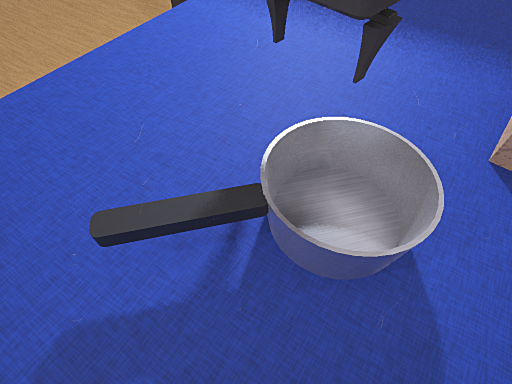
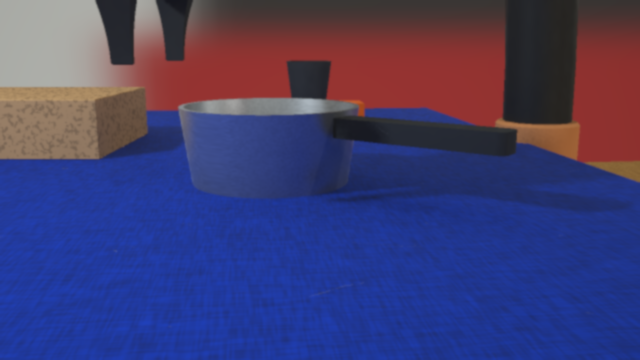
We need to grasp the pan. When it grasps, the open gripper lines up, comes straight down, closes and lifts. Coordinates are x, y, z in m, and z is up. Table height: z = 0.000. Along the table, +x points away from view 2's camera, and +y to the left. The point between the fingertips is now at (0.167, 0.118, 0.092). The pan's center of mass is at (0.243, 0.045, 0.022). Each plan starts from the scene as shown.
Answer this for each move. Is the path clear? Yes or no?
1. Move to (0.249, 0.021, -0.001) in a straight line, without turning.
No
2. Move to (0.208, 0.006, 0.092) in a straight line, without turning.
Yes
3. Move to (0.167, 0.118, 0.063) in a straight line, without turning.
Yes
